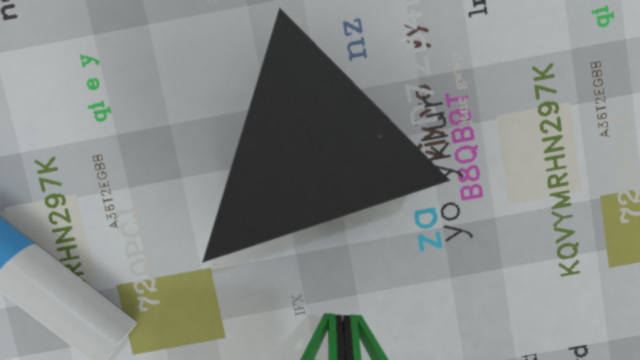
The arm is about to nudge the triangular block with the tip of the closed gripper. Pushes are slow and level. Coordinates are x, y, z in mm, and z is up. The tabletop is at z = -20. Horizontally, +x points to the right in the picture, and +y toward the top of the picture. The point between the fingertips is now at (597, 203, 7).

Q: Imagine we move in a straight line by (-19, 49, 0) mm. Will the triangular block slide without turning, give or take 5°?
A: No.

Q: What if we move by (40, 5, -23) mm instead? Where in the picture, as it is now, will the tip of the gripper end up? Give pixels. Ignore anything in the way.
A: (463, 275)
